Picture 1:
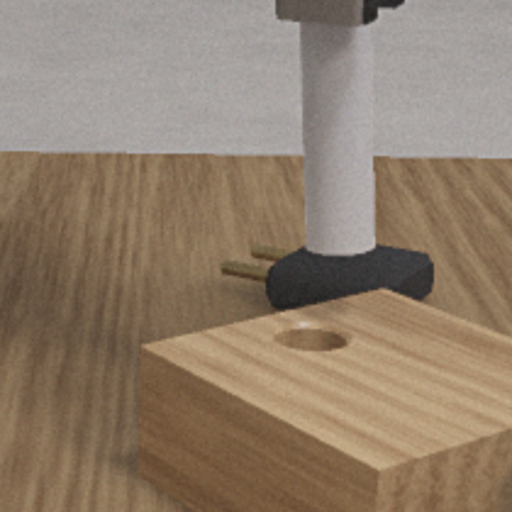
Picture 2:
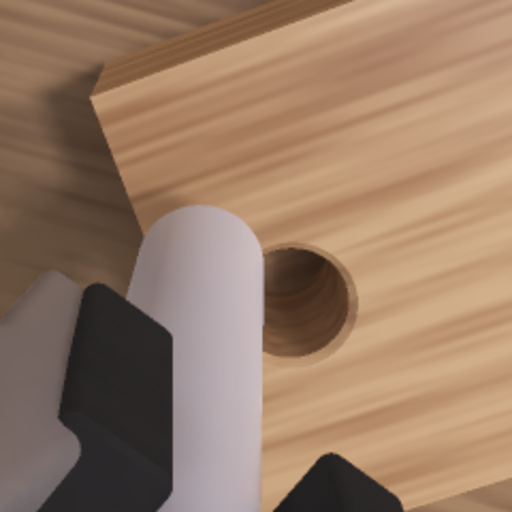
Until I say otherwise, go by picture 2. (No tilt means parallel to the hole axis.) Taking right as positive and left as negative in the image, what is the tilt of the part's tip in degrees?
4°
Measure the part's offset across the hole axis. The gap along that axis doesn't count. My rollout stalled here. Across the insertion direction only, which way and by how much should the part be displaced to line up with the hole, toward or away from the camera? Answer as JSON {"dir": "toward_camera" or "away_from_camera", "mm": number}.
{"dir": "away_from_camera", "mm": 12}
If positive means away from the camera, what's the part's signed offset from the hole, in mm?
-12 mm
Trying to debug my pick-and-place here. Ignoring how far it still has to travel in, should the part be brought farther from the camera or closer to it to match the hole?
Farther
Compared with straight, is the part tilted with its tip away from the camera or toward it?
It's tilted with its tip toward the camera.
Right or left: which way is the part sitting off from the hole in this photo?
left
